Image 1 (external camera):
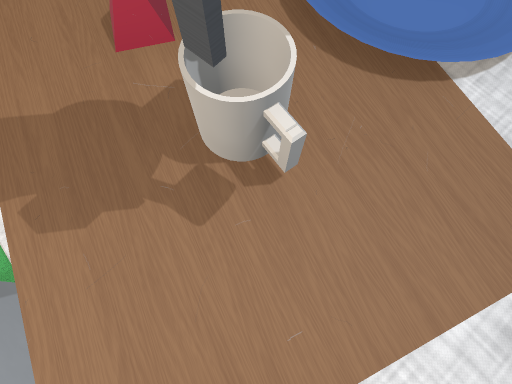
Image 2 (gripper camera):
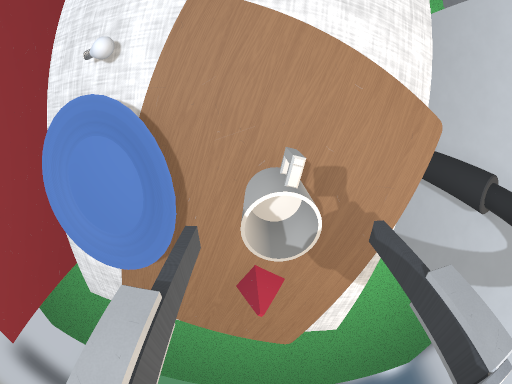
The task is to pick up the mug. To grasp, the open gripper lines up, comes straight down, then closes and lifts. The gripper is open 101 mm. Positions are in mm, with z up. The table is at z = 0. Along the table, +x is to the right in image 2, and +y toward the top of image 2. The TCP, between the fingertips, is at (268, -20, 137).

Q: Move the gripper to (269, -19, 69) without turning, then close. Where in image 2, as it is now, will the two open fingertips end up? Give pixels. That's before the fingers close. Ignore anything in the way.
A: (220, 191) and (335, 189)

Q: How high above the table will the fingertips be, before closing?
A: 69 mm

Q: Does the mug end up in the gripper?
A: No.
